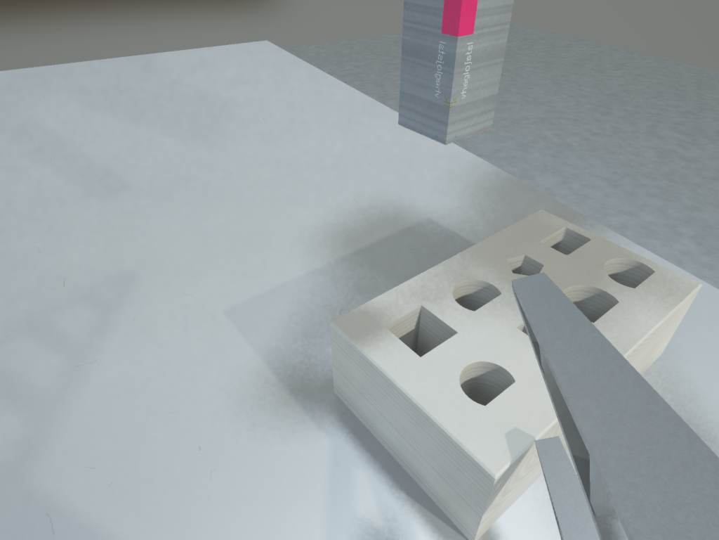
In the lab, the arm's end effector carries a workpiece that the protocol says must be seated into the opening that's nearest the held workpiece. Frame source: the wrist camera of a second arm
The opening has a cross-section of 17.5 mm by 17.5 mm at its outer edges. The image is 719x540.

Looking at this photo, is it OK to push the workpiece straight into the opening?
Yes. It's lined up and straight, so guide it straight in.

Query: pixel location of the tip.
x=444, y=127

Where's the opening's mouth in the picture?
x=421, y=329

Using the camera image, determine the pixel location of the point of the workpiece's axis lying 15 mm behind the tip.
x=451, y=61

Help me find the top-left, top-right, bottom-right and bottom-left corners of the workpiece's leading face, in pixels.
x=398, y=125, x=443, y=111, x=491, y=129, x=445, y=146

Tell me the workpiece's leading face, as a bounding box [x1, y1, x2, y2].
[398, 111, 491, 146]

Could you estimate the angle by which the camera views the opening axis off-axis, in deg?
45

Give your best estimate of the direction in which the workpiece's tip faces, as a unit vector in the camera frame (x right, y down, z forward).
[0.00, 0.78, 0.62]

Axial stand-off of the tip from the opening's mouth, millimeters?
69.5 mm

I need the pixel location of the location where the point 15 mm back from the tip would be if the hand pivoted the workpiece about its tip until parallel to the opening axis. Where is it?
x=451, y=61

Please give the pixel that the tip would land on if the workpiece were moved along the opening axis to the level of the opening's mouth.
x=422, y=329

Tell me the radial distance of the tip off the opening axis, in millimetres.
0.3
